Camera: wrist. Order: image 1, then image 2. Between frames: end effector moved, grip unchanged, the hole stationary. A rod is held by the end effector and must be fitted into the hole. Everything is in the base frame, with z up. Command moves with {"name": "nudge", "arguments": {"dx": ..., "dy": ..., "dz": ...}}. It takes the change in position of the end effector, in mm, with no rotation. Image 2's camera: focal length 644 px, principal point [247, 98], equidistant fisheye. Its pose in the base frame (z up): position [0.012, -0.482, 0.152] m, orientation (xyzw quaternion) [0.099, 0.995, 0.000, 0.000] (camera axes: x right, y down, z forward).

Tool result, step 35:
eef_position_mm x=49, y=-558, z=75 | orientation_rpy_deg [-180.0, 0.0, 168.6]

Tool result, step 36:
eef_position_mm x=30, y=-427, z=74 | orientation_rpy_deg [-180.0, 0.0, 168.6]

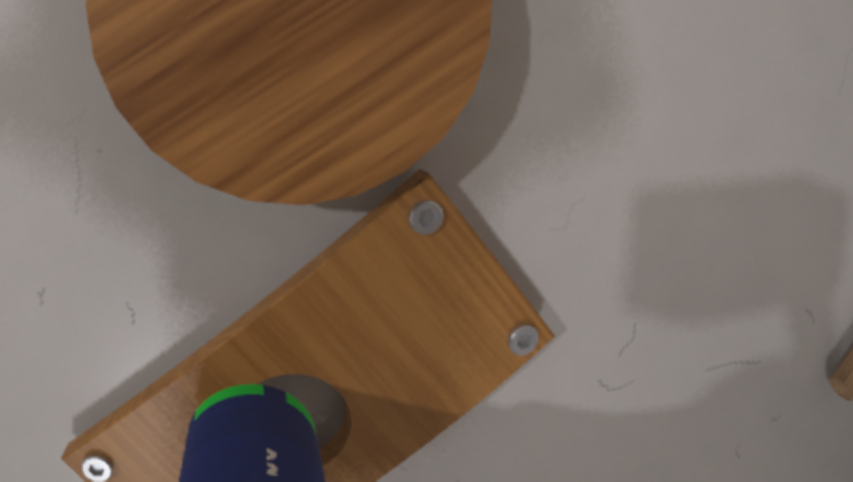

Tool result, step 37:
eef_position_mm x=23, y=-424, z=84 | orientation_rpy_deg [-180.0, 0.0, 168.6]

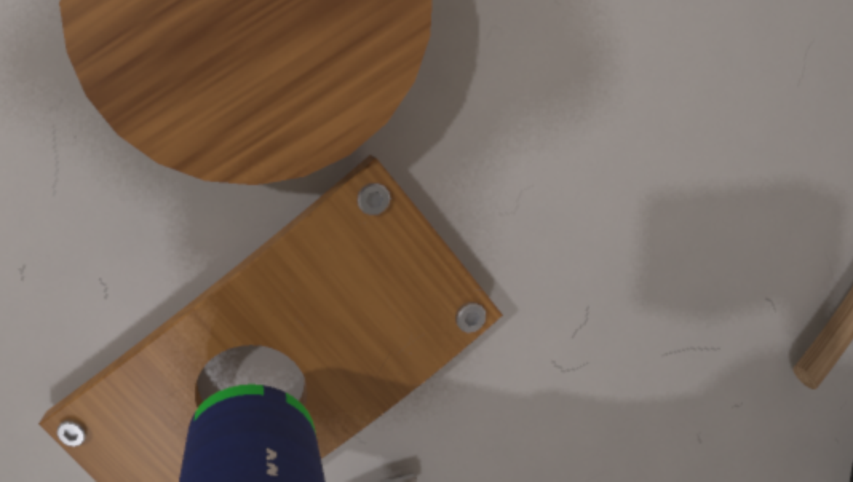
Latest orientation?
[-180.0, 0.0, 168.6]
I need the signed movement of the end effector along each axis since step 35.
x=-26, y=134, z=9
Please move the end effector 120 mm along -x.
{"name": "nudge", "arguments": {"dx": -120, "dy": 0, "dz": 0}}
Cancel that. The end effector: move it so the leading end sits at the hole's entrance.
{"name": "nudge", "arguments": {"dx": 0, "dy": 0, "dz": -18}}
